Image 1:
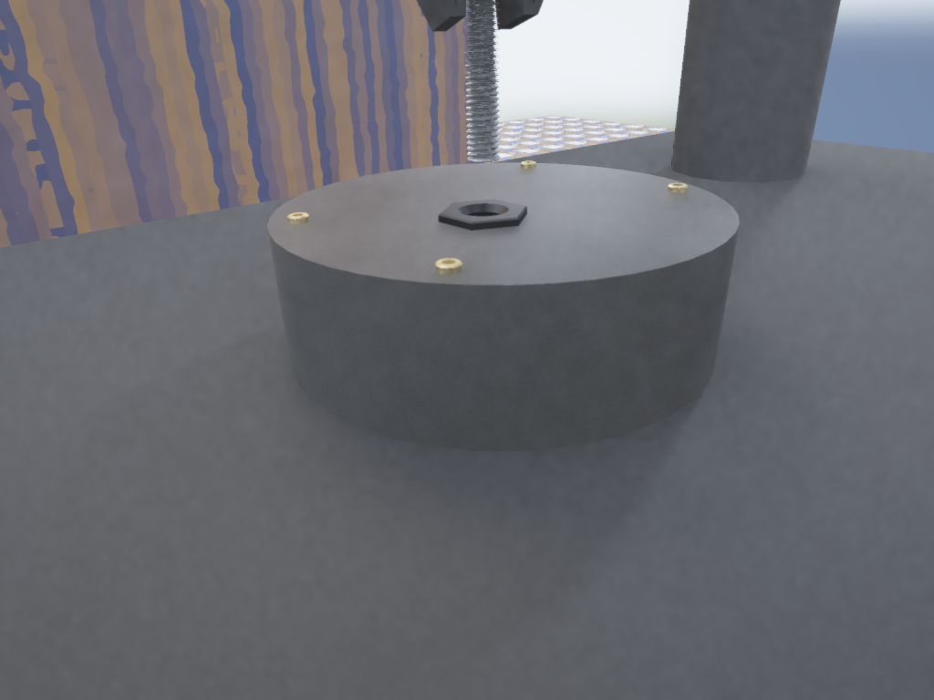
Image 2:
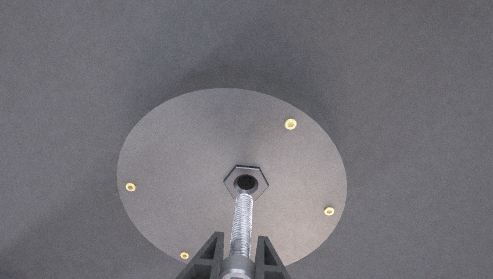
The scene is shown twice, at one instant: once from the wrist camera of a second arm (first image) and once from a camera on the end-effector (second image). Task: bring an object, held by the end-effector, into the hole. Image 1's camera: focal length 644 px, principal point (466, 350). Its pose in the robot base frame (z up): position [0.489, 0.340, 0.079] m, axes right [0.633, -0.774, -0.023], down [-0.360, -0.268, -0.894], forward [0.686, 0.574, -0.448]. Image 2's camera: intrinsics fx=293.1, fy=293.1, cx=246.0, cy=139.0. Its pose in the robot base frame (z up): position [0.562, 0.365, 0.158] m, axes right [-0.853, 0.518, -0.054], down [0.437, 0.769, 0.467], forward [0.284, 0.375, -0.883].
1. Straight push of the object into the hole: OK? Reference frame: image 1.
Yes. It's lined up and straight, so slide it straight in.
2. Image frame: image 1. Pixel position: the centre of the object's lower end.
(483, 159)
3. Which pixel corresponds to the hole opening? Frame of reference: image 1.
(483, 209)
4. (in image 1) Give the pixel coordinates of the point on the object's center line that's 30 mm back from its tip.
(481, 18)
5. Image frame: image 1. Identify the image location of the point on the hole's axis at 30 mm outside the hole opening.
(481, 78)
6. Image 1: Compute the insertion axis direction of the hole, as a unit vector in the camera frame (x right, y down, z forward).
[0.02, 0.89, 0.45]
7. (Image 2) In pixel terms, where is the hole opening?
(245, 184)
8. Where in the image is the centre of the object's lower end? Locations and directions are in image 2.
(244, 199)
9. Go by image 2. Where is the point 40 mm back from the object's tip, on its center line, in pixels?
(237, 275)
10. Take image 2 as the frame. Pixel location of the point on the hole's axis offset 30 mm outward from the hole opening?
(241, 228)
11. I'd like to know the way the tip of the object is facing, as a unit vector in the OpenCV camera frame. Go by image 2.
[0.05, -0.47, 0.88]
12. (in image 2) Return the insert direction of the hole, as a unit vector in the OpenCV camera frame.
[0.05, -0.47, 0.88]
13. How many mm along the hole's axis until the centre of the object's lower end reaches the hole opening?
12.1 mm
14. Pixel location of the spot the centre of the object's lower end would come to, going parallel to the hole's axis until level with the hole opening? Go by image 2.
(245, 184)
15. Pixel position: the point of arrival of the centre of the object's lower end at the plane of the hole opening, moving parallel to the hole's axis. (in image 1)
(484, 210)
